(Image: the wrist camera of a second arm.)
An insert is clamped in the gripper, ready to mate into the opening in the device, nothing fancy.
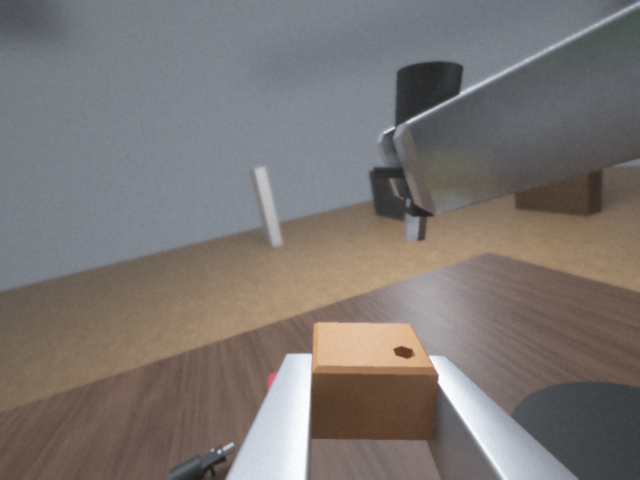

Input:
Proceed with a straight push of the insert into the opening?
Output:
Yes. It's lined up and straight, so guide it straight in.

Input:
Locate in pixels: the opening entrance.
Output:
x=404, y=352

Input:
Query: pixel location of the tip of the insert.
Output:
x=414, y=239

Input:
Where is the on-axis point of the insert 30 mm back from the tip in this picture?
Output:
x=427, y=91

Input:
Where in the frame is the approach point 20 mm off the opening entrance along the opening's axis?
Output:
x=411, y=272

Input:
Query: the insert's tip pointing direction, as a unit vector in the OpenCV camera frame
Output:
[-0.02, 0.97, 0.23]

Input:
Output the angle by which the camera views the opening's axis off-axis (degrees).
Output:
58°

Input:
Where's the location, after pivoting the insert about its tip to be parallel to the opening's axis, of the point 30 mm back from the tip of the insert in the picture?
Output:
x=427, y=91

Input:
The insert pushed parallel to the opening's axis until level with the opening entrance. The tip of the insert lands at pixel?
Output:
x=404, y=352
